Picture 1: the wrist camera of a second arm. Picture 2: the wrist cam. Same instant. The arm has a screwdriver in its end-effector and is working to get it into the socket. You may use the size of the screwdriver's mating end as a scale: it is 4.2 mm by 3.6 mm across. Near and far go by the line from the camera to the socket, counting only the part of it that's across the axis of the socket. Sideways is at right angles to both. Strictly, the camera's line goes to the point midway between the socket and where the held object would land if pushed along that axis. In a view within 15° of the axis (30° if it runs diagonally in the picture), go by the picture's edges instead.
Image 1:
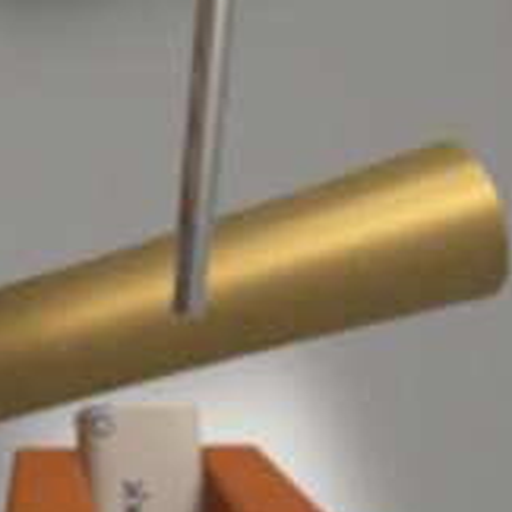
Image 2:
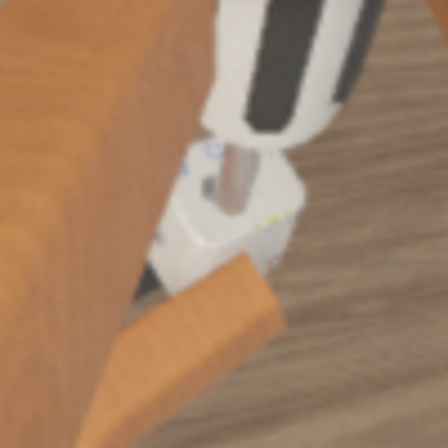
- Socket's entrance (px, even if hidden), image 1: (138, 405)
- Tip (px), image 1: (187, 316)
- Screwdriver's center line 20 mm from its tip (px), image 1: (203, 140)
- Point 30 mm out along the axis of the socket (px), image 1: (129, 151)
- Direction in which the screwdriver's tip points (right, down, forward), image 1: [-0.09, 1.00, 0.03]
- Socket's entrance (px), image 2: (217, 189)
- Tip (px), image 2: (232, 201)
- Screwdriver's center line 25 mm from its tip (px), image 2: (247, 131)
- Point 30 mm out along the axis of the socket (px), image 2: (258, 65)
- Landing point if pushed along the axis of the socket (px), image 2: (218, 238)
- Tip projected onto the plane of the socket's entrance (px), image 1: (191, 403)
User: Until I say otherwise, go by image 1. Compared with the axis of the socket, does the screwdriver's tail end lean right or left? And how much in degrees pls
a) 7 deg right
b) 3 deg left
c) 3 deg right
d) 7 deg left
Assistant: a
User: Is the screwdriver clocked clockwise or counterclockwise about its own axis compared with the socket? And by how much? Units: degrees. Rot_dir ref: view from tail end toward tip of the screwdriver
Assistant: Unclear from this view: probably between 34 deg clockwise and 1 deg clockwise. I'd look again from closer, or from another side.
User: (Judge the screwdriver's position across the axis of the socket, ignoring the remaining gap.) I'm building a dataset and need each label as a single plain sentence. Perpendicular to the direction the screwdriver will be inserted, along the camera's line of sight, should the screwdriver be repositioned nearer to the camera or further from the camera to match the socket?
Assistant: It should be repositioned further from the camera.
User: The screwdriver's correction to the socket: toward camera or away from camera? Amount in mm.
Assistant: Away from camera, 2.4 mm.
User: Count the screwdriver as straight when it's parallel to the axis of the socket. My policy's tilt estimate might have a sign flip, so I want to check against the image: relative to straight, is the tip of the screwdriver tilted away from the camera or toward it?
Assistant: The tip is tilted away from the camera.
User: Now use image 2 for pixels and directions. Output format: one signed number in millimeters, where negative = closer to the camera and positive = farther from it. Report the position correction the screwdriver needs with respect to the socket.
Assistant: 6.0
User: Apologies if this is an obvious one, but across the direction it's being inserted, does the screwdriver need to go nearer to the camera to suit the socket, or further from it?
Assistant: further
